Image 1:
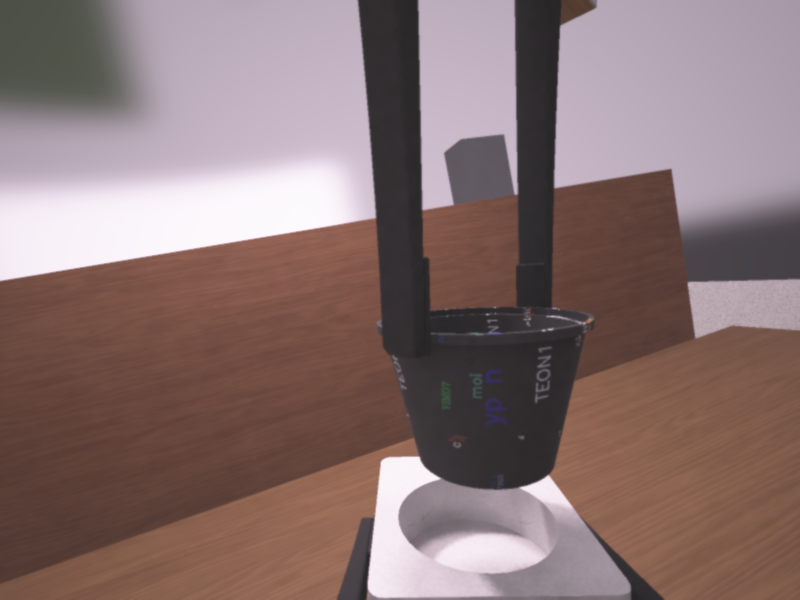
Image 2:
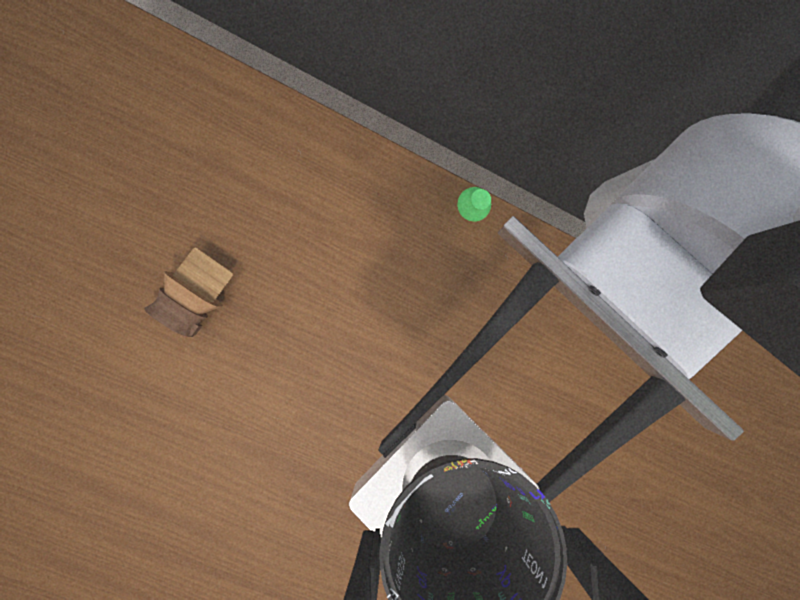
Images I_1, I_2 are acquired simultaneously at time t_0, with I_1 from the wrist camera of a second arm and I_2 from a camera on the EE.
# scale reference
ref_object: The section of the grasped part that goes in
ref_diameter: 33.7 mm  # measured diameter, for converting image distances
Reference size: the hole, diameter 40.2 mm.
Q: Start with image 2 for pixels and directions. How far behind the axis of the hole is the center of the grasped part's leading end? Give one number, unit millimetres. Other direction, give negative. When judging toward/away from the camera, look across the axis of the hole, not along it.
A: -2.6

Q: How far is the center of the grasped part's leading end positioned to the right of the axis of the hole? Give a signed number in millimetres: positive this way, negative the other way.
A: -1.0

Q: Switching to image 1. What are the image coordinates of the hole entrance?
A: [474, 515]

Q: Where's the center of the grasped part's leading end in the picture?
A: [484, 453]

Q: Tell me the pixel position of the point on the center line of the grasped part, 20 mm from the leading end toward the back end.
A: [481, 377]

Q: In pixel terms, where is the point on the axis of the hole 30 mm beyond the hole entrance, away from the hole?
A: [471, 402]

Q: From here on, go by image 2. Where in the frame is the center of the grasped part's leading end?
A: [452, 502]

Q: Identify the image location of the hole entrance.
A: [451, 490]

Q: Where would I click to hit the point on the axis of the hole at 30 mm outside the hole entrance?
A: [463, 526]

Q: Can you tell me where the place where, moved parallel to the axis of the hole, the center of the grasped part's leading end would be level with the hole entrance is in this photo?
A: [446, 484]

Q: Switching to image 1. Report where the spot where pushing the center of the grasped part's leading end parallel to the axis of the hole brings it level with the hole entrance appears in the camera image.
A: [485, 515]
